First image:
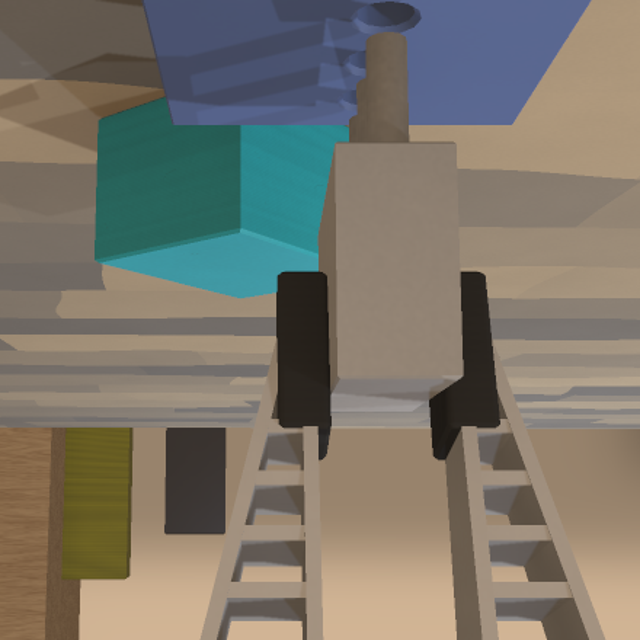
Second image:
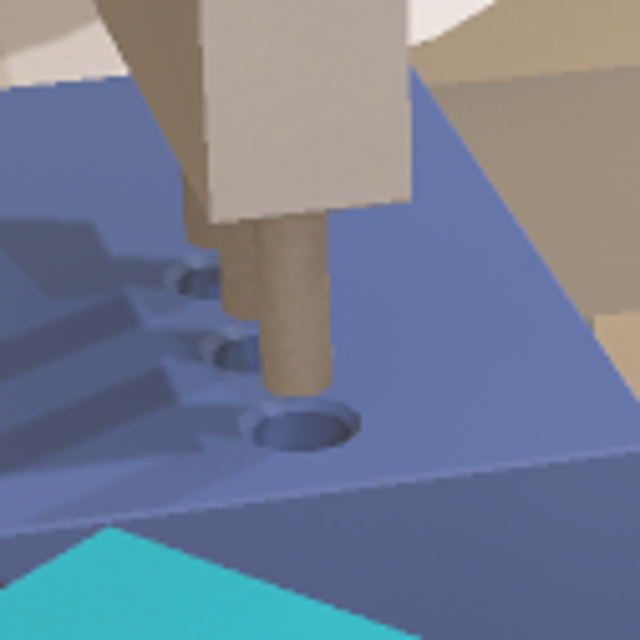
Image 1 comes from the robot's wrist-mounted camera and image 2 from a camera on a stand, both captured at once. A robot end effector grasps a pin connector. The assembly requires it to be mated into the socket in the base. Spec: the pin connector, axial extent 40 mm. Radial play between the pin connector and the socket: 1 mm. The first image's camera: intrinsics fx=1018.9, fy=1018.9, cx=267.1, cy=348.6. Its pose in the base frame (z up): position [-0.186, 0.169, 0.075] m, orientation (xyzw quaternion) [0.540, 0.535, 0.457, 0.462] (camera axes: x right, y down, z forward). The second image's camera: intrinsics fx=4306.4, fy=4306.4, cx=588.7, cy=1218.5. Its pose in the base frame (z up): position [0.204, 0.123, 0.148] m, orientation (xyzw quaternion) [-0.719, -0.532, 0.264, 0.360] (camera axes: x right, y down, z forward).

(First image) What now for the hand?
It's lined up and straight, so push it straight in.
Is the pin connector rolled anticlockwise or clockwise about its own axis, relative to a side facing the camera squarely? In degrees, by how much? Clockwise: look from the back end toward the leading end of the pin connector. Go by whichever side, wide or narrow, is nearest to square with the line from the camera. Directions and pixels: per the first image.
clockwise, 6°
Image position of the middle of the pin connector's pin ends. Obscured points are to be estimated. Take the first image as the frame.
(375, 84)
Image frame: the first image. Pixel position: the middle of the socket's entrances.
(374, 63)
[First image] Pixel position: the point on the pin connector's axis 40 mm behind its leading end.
(380, 396)
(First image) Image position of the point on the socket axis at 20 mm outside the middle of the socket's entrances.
(377, 214)
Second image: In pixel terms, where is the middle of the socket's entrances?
(259, 347)
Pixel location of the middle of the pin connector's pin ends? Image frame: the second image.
(256, 306)
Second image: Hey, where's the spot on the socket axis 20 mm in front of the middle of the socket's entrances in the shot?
(246, 67)
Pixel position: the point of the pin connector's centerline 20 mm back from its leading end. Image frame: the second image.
(243, 23)
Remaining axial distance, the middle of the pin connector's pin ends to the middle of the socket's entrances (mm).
2.9 mm
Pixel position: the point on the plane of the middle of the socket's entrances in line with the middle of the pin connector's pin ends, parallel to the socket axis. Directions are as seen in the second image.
(258, 345)
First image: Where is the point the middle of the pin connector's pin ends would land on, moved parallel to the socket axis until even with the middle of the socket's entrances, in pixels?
(375, 62)
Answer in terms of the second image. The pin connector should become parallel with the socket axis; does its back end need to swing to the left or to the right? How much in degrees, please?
0°
